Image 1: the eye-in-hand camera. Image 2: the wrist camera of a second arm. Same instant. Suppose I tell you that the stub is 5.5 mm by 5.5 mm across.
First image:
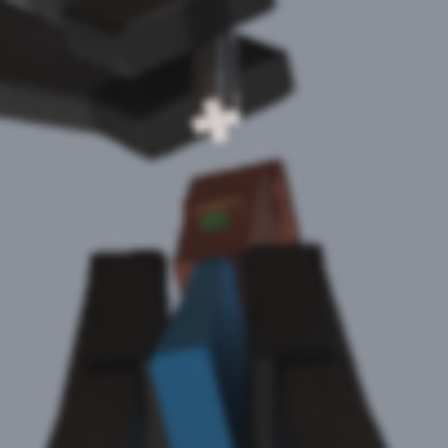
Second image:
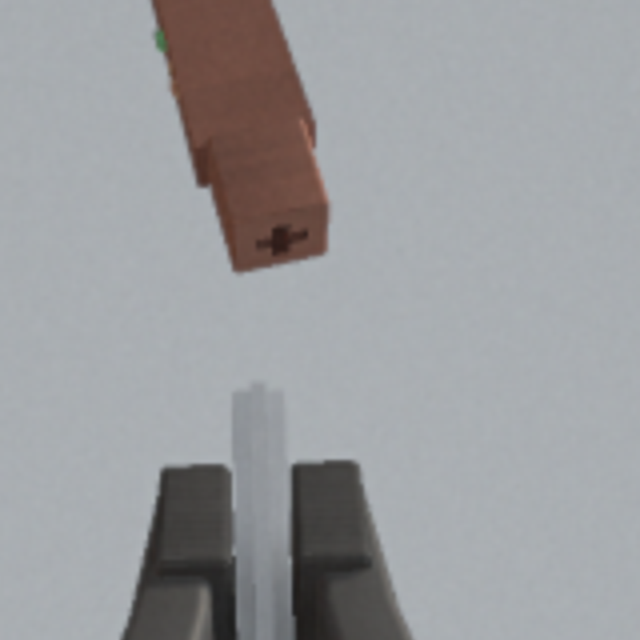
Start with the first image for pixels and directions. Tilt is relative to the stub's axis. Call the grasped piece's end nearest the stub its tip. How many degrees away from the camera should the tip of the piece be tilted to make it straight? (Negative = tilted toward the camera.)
-12°
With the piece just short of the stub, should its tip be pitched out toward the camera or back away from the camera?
Out toward the camera
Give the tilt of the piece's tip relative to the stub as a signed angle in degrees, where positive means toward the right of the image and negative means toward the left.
+4°
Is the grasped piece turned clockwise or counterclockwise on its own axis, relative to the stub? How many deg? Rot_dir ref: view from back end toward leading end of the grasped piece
0 deg
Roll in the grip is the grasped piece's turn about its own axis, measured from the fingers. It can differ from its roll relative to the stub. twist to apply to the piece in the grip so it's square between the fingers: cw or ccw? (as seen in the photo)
cw
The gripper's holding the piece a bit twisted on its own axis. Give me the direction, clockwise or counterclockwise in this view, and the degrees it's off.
Counterclockwise, 11°
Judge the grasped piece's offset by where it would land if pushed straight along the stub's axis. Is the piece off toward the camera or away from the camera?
away from the camera
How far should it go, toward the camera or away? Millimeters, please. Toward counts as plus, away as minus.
+2.5 mm
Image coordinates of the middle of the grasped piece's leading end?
(246,213)
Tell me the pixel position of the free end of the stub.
(216,121)
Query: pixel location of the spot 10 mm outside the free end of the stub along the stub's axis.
(216,155)
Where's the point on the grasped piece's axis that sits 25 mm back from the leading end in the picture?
(233,275)
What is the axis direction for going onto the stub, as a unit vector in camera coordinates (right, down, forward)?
[0.00, -0.51, 0.86]
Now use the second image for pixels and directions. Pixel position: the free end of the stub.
(257,394)
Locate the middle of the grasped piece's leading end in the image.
(281,240)
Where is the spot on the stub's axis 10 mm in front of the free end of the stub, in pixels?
(255,310)
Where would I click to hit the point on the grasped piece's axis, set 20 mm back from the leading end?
(237,94)
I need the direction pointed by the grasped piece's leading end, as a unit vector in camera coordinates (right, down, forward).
[0.26, 0.90, -0.36]
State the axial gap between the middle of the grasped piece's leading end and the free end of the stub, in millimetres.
20.4
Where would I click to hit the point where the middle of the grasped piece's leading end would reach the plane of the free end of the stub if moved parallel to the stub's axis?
(287,405)
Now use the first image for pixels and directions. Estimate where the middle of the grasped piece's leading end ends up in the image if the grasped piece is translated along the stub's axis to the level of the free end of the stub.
(243,138)
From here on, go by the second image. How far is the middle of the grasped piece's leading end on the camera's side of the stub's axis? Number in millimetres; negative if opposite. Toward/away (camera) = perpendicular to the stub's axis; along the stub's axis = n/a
-2.8
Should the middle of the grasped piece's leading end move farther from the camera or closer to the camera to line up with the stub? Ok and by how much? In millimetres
2.8 mm closer
